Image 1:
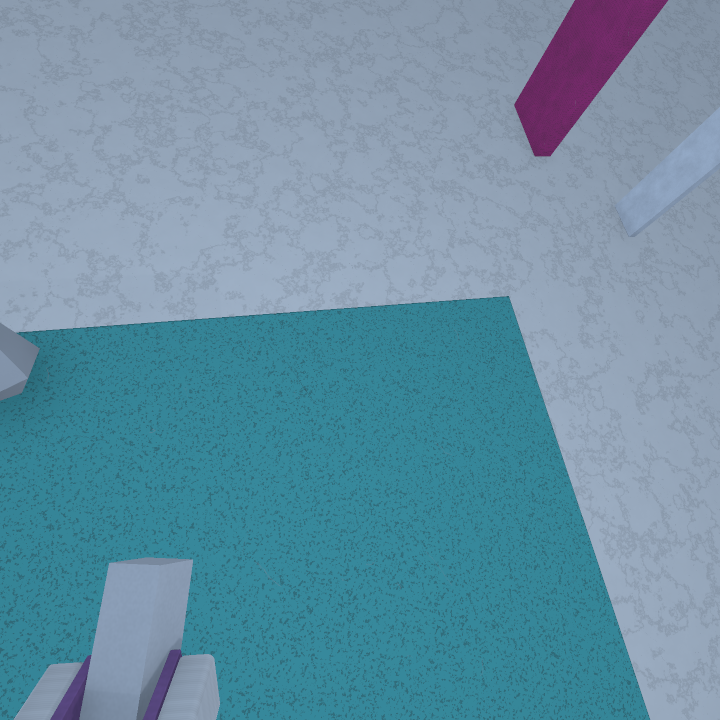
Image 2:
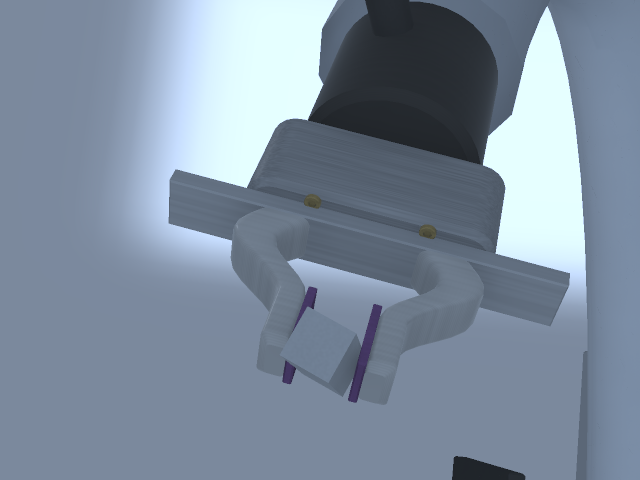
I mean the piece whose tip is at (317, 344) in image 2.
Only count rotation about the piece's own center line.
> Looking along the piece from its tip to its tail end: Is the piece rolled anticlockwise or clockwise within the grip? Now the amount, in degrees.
clockwise, 14°

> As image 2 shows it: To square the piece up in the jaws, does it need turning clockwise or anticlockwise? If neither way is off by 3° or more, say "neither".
anticlockwise

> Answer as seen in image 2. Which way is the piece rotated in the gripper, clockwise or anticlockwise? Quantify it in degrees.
clockwise, 14°

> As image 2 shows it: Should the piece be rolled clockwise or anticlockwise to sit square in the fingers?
anticlockwise
